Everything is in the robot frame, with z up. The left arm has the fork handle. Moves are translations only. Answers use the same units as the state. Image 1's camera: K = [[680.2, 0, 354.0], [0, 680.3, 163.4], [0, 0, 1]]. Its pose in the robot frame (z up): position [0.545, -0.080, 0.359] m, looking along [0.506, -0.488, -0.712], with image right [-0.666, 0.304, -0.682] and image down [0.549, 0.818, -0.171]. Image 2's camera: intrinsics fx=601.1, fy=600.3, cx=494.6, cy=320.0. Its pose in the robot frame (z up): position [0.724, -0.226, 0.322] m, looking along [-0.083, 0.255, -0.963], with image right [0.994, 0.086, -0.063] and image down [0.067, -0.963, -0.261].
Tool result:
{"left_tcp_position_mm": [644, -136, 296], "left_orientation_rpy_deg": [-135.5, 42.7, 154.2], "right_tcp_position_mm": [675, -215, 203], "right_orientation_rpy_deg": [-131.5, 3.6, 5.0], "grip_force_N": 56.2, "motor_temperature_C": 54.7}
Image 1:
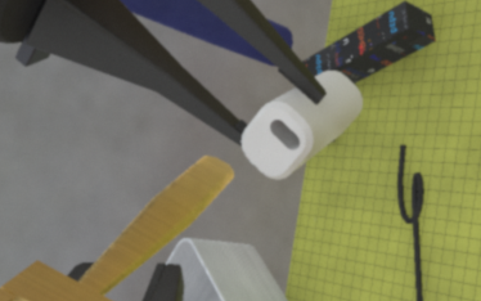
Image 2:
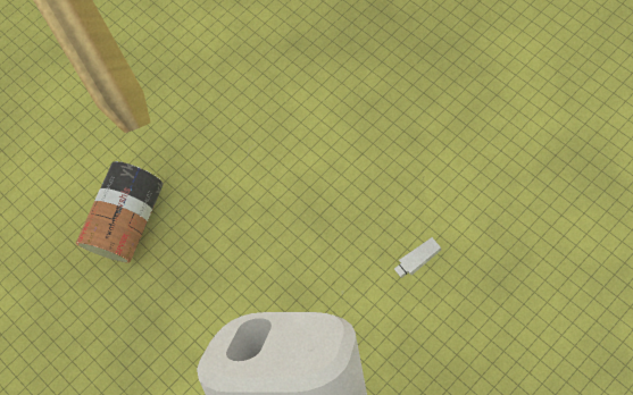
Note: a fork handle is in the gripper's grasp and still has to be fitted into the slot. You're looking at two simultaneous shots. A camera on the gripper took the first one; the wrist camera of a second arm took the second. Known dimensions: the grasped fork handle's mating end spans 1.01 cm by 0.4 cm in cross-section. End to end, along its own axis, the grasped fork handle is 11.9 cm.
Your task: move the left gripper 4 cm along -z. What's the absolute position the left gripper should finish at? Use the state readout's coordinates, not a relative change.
[644, -136, 256]

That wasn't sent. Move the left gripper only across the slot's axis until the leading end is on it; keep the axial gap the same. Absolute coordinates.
[648, -134, 295]

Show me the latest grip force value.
56.2 N
